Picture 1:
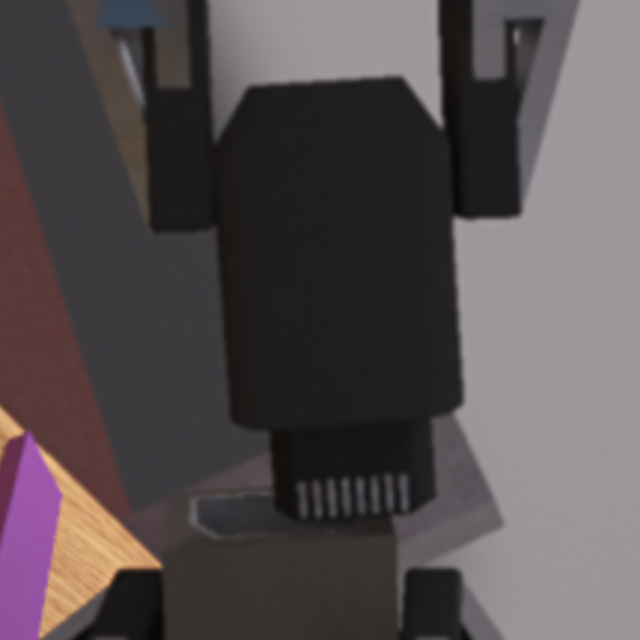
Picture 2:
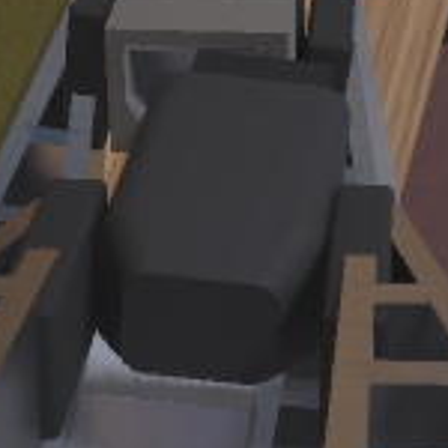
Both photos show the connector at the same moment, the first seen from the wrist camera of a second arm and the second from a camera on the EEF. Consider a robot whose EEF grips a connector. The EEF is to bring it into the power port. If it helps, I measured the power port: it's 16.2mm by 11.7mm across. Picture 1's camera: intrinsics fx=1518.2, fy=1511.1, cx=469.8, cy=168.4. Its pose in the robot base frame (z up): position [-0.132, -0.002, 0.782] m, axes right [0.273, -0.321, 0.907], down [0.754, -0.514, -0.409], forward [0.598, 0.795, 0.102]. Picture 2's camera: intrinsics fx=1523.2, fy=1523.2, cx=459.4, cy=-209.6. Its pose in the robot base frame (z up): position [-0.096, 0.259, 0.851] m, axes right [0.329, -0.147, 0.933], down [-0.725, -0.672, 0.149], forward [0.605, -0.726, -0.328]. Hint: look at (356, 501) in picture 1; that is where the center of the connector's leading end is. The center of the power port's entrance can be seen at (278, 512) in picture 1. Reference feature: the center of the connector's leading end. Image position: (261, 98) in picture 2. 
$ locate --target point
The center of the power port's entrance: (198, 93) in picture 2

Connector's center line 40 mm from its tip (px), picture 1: (328, 100)
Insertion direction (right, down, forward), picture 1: [0.02, 0.99, 0.11]
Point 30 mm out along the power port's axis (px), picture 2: (156, 254)
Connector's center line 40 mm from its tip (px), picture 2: (202, 316)
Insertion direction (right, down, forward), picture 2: [-0.02, -0.36, 0.93]
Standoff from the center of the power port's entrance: 0.6 mm
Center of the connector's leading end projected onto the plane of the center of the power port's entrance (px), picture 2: (262, 95)
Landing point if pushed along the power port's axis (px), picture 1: (356, 507)
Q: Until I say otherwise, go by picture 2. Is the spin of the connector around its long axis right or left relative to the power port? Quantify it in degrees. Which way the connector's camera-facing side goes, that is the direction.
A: Right, 5 deg
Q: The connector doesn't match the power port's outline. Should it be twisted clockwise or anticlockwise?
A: anticlockwise
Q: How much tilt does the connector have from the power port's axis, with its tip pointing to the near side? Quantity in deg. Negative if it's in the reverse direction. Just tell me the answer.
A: -1
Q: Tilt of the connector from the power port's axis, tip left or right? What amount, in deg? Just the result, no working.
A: Right, 2 deg
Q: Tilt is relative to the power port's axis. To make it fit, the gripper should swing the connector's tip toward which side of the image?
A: Left
